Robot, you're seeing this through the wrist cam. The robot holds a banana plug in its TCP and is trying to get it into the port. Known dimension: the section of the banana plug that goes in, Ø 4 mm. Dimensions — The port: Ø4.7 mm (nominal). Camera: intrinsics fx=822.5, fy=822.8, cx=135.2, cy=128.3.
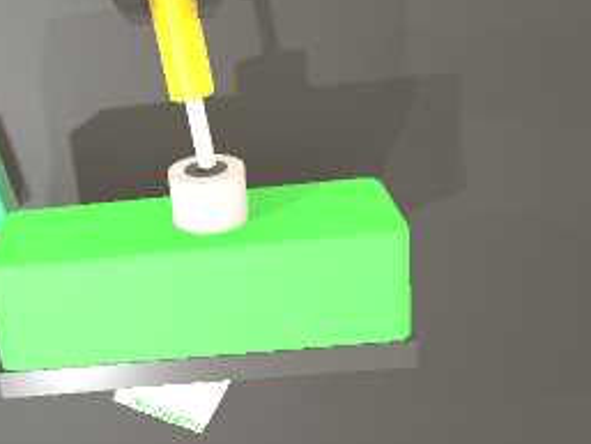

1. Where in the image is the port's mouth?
[205, 168]

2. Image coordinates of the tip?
[208, 167]

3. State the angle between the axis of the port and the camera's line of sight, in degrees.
68

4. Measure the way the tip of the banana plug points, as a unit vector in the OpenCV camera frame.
[0.22, 0.94, 0.27]

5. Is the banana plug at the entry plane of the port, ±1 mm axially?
Yes

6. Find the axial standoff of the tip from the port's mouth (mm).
0.3

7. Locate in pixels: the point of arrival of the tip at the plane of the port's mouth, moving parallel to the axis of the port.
[208, 168]

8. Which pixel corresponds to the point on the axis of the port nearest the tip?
[205, 167]

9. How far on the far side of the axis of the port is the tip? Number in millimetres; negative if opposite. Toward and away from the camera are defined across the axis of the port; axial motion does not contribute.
-0.3

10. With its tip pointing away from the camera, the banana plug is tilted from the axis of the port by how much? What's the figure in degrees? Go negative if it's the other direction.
-2

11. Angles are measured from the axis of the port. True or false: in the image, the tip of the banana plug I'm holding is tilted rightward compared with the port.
True

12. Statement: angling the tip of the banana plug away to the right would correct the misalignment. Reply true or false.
false
